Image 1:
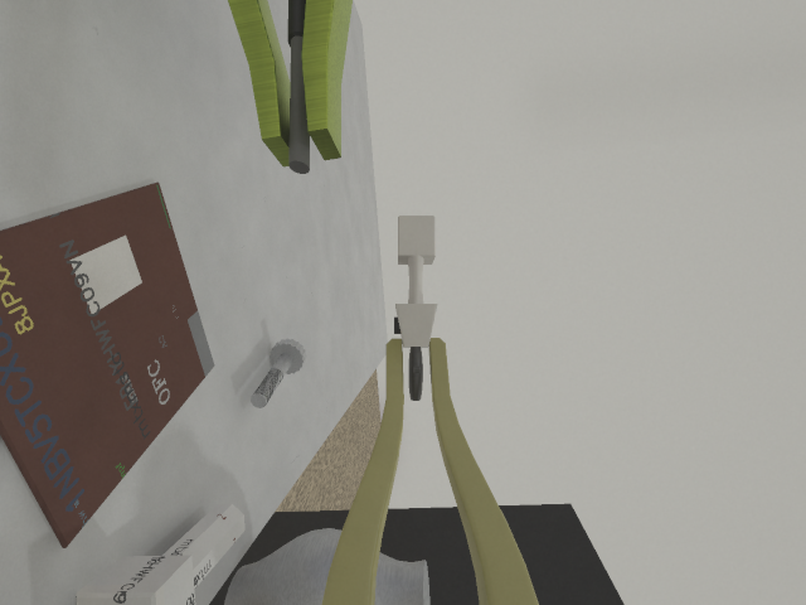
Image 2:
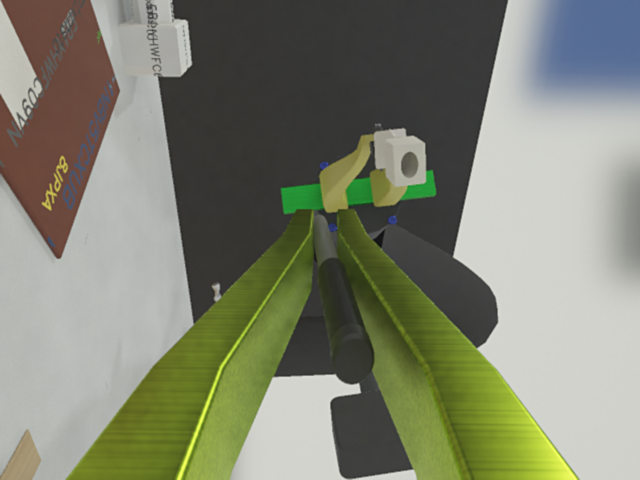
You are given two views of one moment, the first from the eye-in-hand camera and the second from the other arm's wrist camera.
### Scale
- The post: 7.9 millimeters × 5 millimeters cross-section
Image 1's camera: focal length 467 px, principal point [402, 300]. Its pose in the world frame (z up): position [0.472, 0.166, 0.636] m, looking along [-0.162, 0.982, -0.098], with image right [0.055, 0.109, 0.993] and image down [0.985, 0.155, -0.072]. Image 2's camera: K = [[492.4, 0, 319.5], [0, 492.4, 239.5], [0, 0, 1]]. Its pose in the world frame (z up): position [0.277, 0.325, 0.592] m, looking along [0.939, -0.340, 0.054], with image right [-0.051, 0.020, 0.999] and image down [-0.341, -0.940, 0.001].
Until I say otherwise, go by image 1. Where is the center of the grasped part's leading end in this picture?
[415, 222]
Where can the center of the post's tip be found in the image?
[299, 167]
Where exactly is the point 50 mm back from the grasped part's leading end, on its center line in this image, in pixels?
[415, 399]
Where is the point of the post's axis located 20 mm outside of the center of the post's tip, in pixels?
[298, 241]
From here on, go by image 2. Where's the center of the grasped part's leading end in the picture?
[409, 165]
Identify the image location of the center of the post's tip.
[319, 227]
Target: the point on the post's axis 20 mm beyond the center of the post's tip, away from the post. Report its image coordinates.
[314, 208]
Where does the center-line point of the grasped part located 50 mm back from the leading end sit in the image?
[375, 135]
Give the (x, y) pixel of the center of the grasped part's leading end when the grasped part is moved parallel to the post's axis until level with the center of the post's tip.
[419, 172]
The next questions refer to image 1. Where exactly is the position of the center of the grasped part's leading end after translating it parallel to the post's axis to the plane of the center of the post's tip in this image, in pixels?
[414, 185]
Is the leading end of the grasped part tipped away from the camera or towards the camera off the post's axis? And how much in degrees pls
Towards, 3°
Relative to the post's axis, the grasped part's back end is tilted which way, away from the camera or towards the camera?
Away
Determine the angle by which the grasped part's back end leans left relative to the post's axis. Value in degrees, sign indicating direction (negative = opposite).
+1
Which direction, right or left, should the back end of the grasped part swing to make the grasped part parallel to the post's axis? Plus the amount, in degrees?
Right, 1°
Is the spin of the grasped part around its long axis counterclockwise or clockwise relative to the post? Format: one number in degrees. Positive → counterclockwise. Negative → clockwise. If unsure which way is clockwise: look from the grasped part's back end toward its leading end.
-6
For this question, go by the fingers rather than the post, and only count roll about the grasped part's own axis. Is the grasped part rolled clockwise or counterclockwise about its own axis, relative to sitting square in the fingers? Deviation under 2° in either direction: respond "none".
none
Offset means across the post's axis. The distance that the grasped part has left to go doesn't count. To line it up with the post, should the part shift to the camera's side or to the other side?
the camera's side
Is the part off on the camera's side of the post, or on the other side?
the other side
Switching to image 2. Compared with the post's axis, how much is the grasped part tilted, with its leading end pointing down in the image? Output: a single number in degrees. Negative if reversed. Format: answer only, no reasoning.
+2
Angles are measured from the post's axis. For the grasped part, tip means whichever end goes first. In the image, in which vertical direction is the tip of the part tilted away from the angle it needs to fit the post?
Down
